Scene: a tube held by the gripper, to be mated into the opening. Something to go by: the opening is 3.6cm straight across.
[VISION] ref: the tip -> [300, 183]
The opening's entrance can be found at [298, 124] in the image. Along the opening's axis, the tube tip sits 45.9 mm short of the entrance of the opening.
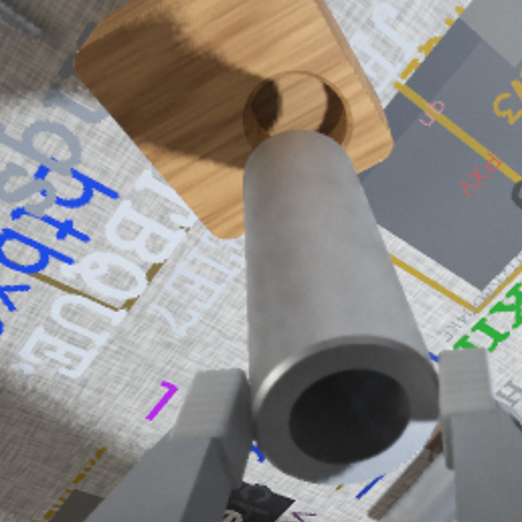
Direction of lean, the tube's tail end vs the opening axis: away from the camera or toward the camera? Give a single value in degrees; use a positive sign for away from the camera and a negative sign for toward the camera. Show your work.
Tip at [300, 183]
50 mm back along its center line: [316, 256]
If it were straight, that would be at [305, 271]
The difference has a component of 13.9 px toward the camera
At about 3.2 px/mm, that's 13.9 / 3.2 = 4.3 mm
Its tail end leans asin(4.3 / 50) = 5° that way, so its tip points away from the camera
=> -5
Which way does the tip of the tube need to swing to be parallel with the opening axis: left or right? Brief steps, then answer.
Tip at [300, 183]
50 mm back along its center line: [316, 256]
If it were straight, that would be at [305, 271]
The difference has a component of 11.5 px right
At about 3.89 px/mm, that's 11.5 / 3.89 = 3.0 mm
Its tail end leans asin(3.0 / 50) = 3° that way, so its tip points left
=> right
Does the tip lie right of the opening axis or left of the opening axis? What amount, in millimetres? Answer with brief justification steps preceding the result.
Tip at [300, 183], opening at [298, 124]
Gap along the axis ≈ 45.9 mm
Pushed straight in, it lands at [297, 127]
Its miss has a component of 1.4 px left
Scale that way ≈ 2.76 px/mm
Offset = 1.4 / 2.76 = 0.5 mm
=> left, 0.5 mm
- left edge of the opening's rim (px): [248, 124]
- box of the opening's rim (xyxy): [248, 76, 347, 168]
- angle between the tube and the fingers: 13°
